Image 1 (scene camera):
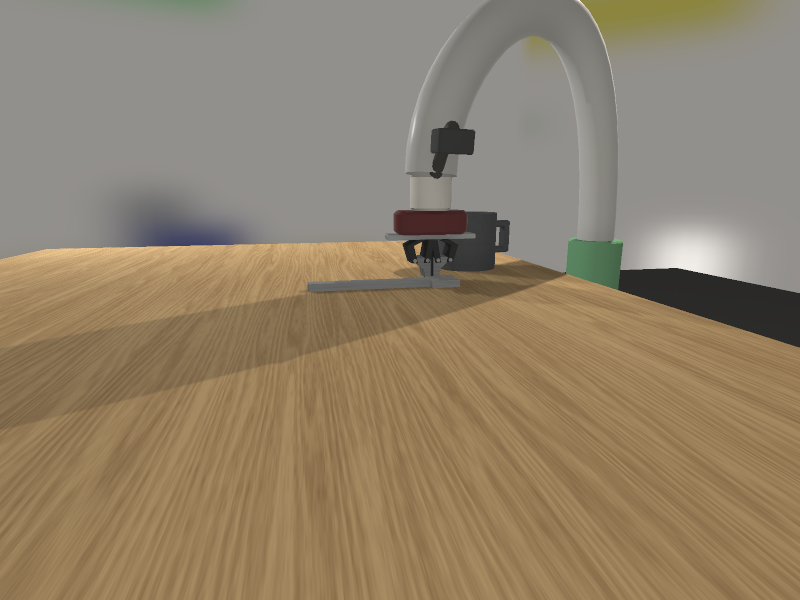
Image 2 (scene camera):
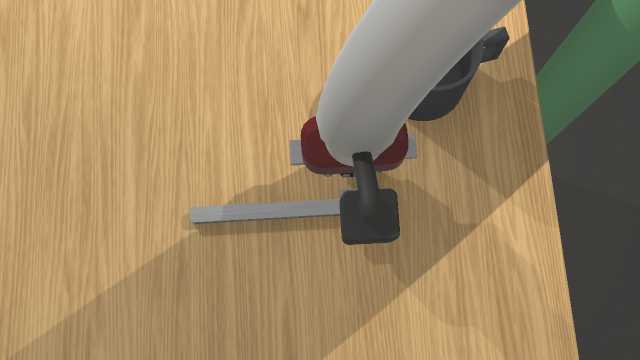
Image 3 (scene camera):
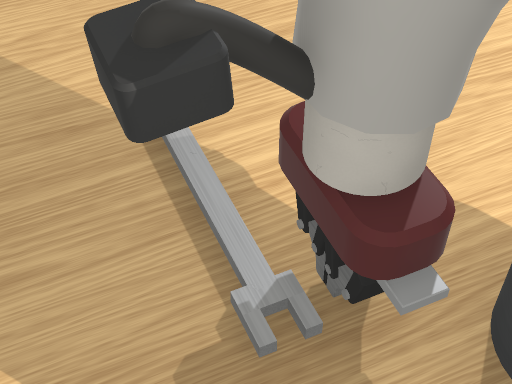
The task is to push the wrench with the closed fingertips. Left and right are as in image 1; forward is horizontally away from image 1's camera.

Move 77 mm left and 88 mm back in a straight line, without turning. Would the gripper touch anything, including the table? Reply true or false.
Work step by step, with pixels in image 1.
Path of the gripper's tip: (429, 275) to (360, 291)
Height above the table: 4 mm to 4 mm
After 19 mm, a finger hits the wrench at (425, 276).
Answer: true
